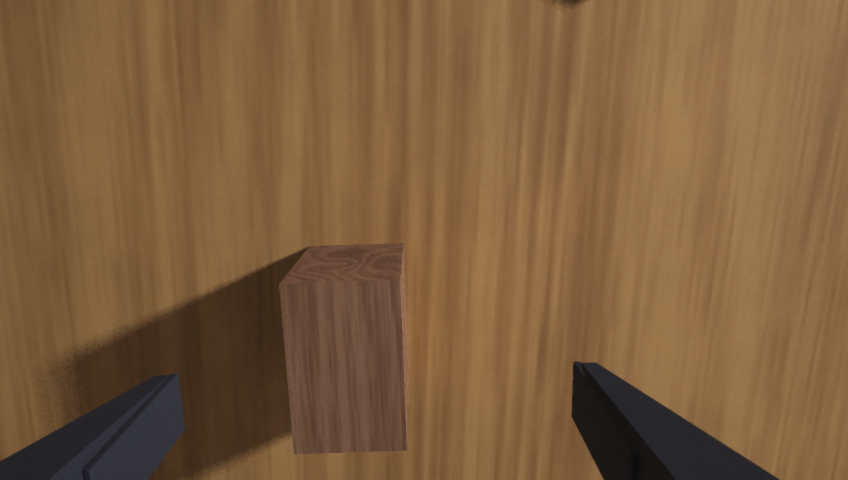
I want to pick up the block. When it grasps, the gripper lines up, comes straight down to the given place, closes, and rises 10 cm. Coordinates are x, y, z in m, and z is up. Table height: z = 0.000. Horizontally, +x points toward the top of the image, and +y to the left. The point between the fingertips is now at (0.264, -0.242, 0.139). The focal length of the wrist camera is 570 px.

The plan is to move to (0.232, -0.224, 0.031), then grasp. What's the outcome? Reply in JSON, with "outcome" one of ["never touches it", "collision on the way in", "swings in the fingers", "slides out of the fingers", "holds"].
{"outcome": "holds"}

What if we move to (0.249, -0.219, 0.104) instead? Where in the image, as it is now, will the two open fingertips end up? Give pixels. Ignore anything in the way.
(157, 387) and (456, 378)

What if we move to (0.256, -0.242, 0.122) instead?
(213, 398) and (551, 388)

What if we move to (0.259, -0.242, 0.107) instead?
(230, 362) and (539, 353)
